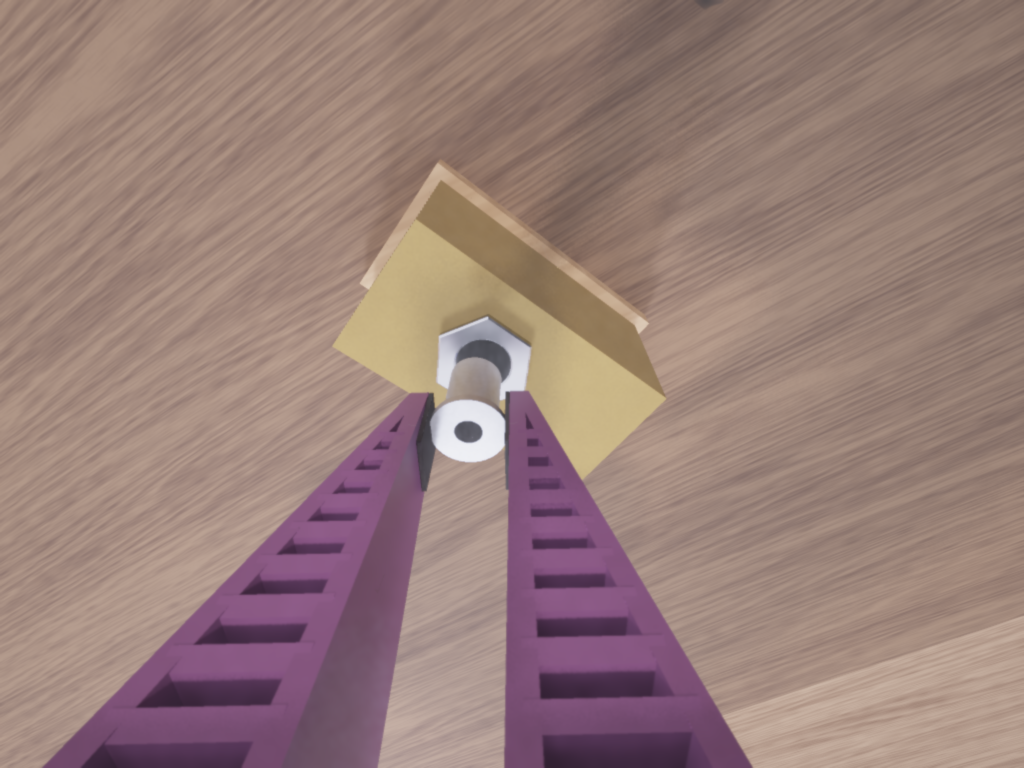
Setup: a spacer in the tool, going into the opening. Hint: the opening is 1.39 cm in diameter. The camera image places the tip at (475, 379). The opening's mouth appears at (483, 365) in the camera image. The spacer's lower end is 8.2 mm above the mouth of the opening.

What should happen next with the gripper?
Tilt the spacer's back end 4.0° closer to the camera, pivoting on its tip. Shift the spacer 1.3 mm right. Then slide it straight in.

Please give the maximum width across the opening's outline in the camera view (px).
56 px

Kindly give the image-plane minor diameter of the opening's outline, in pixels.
49 px

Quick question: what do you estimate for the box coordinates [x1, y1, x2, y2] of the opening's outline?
[455, 340, 511, 389]

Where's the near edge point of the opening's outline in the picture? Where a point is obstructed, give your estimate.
(486, 340)

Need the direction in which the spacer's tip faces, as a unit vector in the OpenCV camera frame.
[0.02, -0.56, 0.83]

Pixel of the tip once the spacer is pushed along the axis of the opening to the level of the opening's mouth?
(478, 363)

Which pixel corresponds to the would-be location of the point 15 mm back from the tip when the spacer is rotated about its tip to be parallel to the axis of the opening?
(471, 414)

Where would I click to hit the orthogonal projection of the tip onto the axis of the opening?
(481, 381)

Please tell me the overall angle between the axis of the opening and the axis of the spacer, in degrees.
4.0°
